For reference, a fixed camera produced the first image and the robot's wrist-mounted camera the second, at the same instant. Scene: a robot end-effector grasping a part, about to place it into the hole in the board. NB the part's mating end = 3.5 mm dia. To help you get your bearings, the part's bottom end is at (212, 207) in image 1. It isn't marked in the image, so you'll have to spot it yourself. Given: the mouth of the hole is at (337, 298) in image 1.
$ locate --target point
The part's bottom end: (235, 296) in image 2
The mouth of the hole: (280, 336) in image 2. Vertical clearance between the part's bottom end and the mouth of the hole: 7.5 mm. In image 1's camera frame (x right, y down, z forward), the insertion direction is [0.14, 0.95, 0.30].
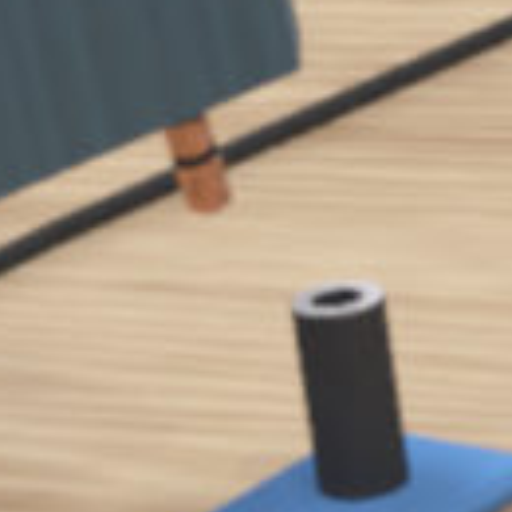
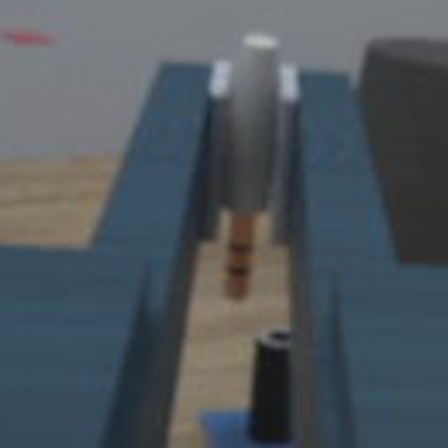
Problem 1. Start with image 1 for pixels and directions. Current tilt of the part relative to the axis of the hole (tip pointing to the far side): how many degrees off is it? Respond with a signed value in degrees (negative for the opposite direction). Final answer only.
+5
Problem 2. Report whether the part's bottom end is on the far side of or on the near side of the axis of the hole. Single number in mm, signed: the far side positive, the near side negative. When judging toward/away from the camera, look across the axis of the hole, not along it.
+3
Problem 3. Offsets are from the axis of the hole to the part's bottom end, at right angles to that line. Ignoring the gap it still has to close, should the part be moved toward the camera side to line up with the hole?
Yes
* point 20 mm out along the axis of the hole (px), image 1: (299, 44)
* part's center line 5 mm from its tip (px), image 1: (193, 148)
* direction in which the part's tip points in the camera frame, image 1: [0.27, 0.89, 0.38]
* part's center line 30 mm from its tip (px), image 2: (255, 93)
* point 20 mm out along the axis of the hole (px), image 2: (293, 202)
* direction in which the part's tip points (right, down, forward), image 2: [-0.11, 0.95, 0.30]
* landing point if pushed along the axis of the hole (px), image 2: (230, 348)
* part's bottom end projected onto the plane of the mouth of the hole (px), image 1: (226, 300)
